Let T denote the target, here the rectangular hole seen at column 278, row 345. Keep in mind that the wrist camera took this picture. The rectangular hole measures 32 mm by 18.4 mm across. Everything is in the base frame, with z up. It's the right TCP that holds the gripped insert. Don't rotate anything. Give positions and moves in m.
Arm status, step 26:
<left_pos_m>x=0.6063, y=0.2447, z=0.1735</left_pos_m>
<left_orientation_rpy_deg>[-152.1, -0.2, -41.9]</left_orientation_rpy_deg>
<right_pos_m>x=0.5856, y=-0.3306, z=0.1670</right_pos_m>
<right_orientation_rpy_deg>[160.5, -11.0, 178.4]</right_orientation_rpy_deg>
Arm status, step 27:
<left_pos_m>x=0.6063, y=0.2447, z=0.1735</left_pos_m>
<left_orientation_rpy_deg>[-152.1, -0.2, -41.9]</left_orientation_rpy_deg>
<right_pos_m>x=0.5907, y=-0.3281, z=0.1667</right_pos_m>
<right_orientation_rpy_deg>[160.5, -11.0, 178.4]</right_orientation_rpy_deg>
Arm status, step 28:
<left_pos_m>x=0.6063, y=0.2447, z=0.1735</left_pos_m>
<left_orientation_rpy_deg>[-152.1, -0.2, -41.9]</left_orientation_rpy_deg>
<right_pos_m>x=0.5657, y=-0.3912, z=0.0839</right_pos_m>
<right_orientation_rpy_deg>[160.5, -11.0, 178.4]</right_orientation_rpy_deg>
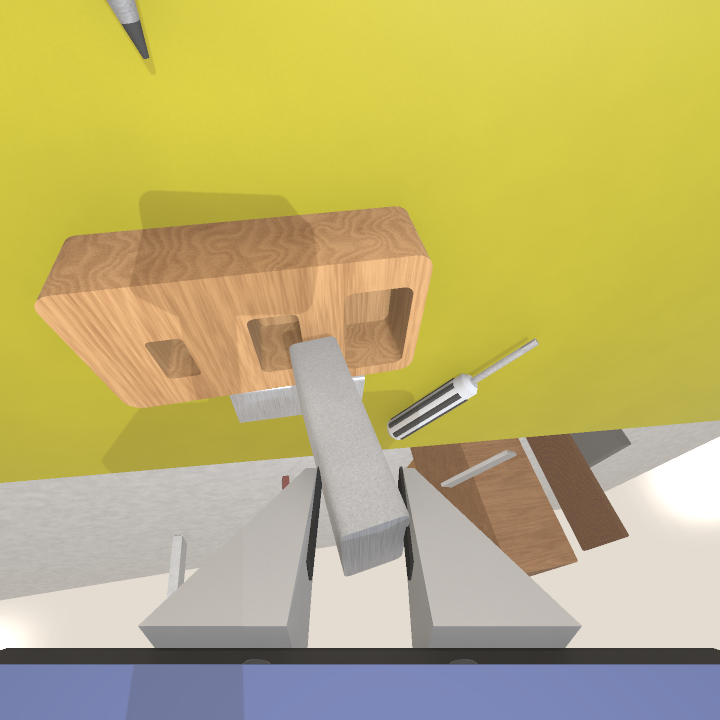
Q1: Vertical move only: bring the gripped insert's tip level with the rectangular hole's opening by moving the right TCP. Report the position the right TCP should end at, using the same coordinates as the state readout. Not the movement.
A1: x=0.5657, y=-0.3912, z=0.0749

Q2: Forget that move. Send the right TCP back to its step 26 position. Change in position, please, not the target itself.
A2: x=0.0199, y=0.0606, z=0.0831

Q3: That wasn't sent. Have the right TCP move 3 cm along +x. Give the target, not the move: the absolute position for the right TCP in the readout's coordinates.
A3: x=0.5957, y=-0.3912, z=0.0839
